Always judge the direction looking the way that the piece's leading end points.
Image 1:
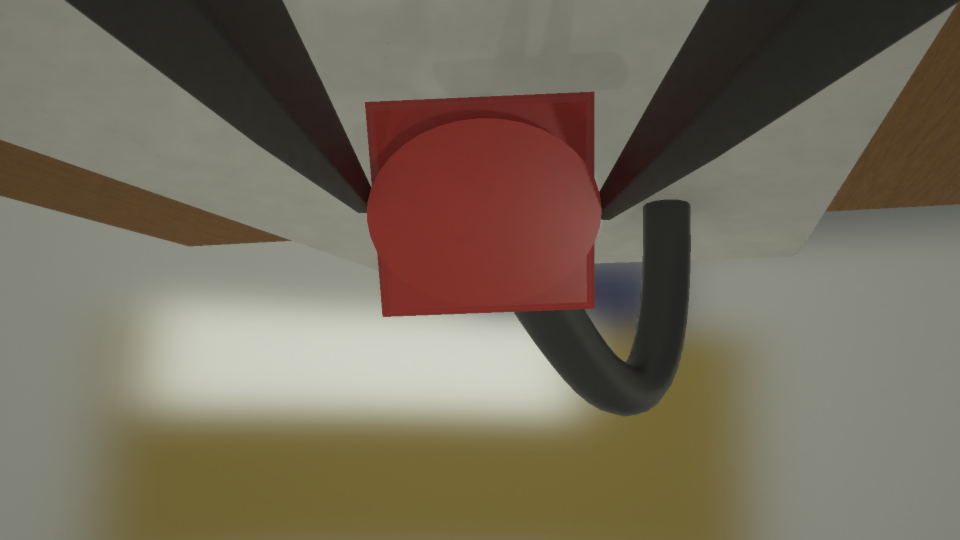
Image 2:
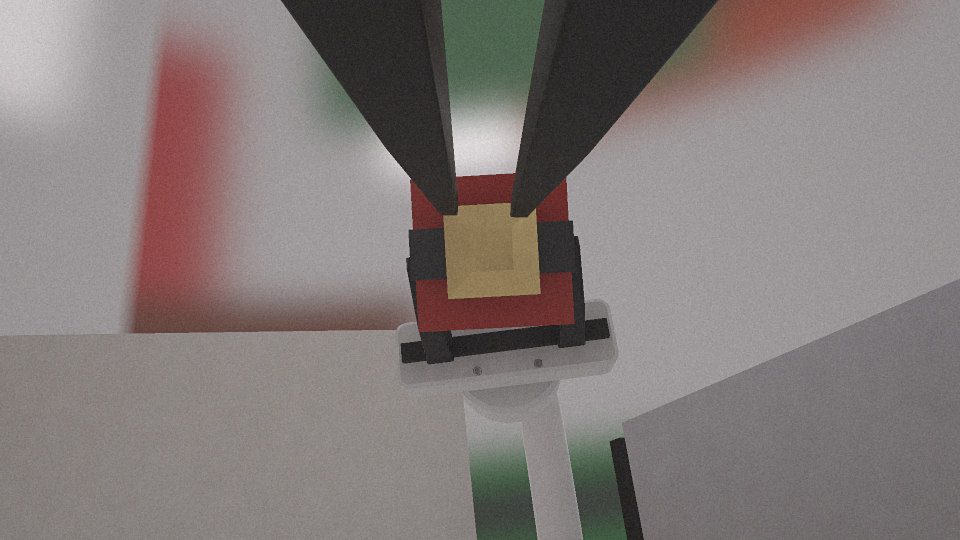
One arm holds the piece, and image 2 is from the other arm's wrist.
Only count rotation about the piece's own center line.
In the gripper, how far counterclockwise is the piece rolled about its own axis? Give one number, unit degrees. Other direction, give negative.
4
